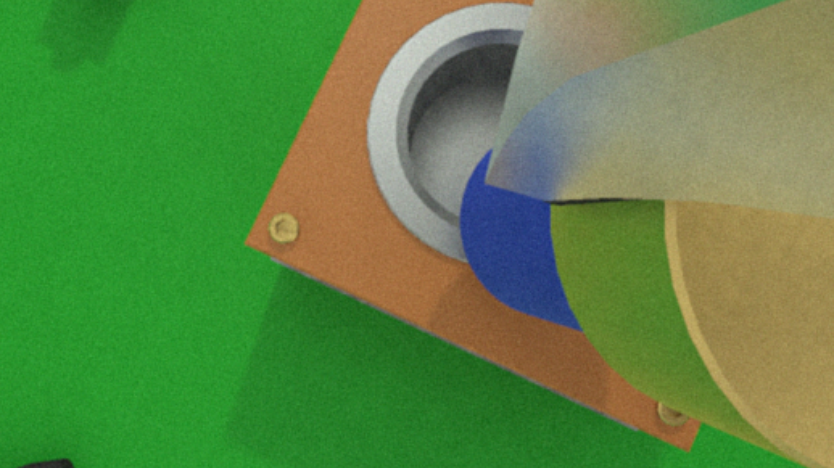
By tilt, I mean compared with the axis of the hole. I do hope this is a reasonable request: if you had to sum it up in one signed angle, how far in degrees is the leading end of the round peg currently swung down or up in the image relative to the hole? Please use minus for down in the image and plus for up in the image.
+5°

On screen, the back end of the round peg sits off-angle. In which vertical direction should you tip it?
Up

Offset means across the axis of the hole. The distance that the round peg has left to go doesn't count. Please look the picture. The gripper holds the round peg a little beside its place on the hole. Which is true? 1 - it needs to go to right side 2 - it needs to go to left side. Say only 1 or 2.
2

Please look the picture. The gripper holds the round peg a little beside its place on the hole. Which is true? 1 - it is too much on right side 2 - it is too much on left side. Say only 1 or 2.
1

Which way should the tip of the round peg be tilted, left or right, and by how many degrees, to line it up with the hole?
Right, 14 degrees

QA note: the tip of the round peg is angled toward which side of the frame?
Left

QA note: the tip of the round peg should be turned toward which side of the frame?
Right

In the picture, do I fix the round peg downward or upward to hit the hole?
Fix it upward in the picture.
